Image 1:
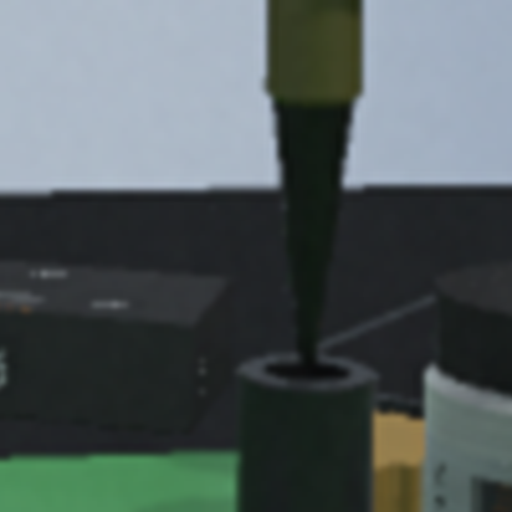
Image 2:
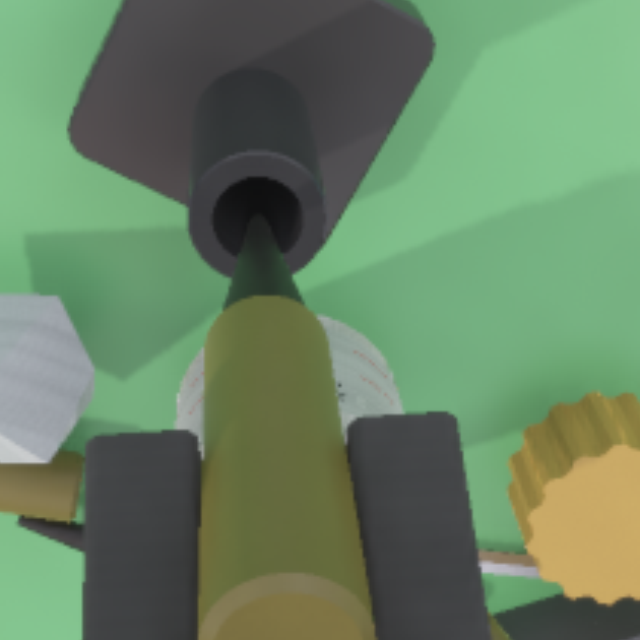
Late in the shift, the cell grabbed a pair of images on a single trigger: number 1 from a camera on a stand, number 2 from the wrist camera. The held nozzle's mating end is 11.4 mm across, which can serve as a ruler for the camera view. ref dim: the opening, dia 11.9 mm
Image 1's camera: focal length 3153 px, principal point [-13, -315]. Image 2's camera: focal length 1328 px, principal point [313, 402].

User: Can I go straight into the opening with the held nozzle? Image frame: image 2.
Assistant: Yes. It's lined up and straight, so push it straight in.
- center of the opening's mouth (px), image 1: [307, 371]
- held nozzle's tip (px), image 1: [307, 363]
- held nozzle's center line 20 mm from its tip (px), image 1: [310, 216]
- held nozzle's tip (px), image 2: [258, 223]
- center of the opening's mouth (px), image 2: [257, 220]
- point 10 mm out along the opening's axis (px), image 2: [259, 249]
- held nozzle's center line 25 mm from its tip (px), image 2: [263, 304]
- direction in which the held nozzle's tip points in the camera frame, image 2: [-0.06, -0.49, 0.87]
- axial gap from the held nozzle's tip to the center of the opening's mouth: 1.1 mm
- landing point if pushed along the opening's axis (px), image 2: [257, 220]
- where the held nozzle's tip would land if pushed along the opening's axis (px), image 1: [307, 371]
